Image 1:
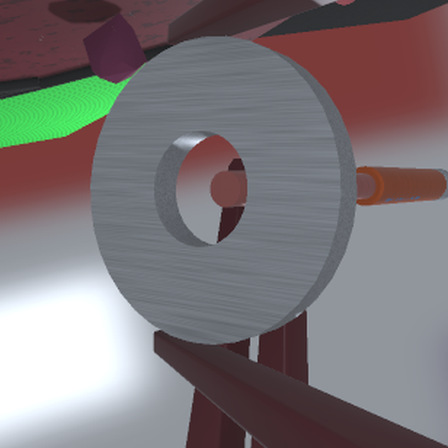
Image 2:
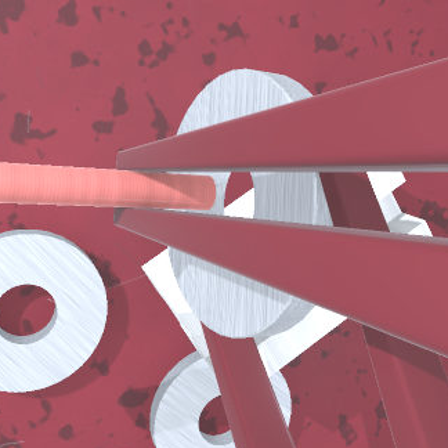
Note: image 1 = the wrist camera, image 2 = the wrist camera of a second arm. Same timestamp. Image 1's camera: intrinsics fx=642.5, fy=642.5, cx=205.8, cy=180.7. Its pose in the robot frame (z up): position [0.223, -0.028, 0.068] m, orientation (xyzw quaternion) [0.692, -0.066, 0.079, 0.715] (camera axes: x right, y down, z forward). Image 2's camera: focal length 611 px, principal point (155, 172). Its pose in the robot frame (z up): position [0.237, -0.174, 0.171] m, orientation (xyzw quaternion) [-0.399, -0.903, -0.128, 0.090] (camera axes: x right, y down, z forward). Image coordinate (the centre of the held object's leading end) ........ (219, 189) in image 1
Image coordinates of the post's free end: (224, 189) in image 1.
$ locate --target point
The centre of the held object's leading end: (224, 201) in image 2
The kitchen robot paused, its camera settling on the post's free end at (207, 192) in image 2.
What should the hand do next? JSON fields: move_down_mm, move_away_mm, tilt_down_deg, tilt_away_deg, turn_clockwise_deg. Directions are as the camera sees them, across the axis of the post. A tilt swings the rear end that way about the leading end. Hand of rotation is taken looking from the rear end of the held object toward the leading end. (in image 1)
{"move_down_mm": -0.1, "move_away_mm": 1.4, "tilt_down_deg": 2, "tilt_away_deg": 0, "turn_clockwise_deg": 0}
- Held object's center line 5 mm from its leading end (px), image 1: (200, 189)
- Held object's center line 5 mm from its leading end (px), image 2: (248, 202)
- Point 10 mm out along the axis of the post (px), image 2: (255, 195)
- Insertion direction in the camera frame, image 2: [-0.91, -0.06, -0.41]
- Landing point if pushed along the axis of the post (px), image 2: (206, 200)
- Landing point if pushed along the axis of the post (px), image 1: (231, 189)
